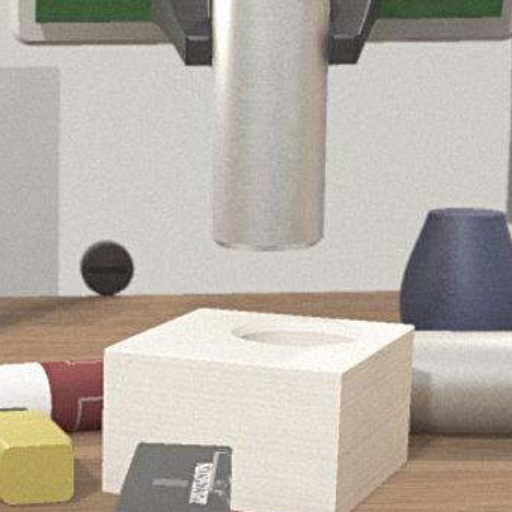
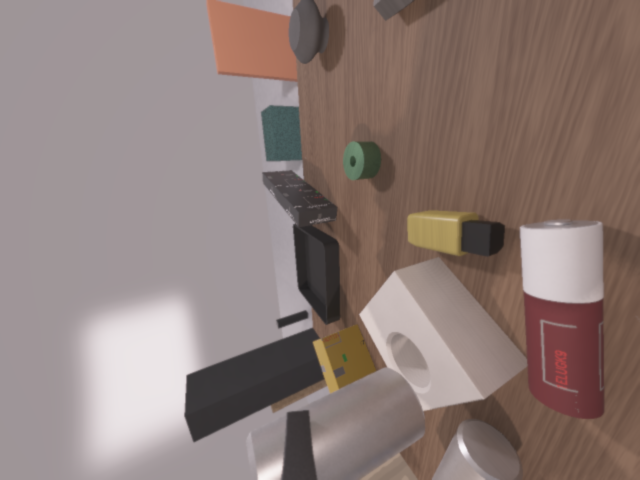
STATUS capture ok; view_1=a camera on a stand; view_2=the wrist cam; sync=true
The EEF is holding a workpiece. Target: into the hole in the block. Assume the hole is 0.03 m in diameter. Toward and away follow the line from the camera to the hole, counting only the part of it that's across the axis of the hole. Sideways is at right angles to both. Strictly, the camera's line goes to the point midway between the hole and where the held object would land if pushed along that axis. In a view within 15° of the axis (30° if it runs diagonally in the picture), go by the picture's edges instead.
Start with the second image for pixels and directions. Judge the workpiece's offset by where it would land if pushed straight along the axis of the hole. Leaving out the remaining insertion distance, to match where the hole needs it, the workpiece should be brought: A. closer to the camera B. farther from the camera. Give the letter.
B
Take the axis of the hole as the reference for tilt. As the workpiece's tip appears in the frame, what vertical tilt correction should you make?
Tip tilted up
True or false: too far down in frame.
True
